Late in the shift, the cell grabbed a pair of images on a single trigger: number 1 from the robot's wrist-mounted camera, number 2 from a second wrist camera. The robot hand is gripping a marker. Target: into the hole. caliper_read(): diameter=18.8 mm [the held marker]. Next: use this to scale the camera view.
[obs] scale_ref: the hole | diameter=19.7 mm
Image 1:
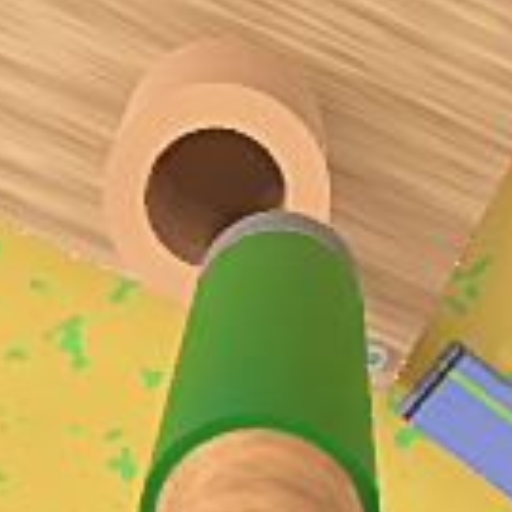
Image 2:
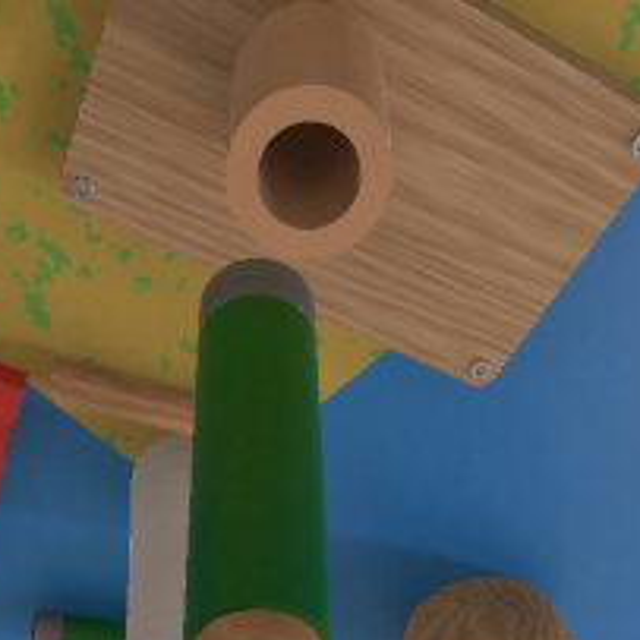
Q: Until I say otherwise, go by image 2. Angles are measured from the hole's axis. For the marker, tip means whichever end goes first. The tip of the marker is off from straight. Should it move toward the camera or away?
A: away
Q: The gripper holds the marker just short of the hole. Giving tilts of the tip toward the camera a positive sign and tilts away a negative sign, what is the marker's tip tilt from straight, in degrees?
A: +2°
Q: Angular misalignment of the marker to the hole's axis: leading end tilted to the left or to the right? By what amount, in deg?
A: Left, 1 deg
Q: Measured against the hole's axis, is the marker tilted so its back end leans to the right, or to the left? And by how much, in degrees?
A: Right, 1 deg
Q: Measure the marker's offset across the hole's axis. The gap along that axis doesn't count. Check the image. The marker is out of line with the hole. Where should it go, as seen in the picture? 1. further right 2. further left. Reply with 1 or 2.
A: 1
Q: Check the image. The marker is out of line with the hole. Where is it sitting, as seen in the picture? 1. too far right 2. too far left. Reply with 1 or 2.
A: 2
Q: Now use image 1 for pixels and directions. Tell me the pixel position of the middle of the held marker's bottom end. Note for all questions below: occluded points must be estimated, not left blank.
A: [279, 290]
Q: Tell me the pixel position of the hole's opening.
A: [215, 199]
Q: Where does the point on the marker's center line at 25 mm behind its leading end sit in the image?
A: [274, 353]
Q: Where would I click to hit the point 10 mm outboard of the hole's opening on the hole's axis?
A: [213, 218]
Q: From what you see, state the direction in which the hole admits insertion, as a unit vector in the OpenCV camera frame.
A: [0.02, -0.44, 0.90]
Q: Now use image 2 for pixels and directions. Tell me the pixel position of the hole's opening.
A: [308, 177]
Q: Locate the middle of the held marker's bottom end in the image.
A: [257, 309]
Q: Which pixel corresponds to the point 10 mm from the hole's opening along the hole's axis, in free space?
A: [309, 204]
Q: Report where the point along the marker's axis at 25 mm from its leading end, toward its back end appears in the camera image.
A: [257, 409]
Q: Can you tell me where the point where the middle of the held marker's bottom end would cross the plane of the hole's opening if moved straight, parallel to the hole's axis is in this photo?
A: [262, 178]
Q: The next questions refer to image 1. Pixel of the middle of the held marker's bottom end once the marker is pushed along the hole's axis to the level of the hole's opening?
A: [279, 198]
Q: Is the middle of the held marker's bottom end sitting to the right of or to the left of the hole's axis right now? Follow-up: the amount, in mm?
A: Right, 9 mm
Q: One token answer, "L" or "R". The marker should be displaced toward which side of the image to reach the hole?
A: L
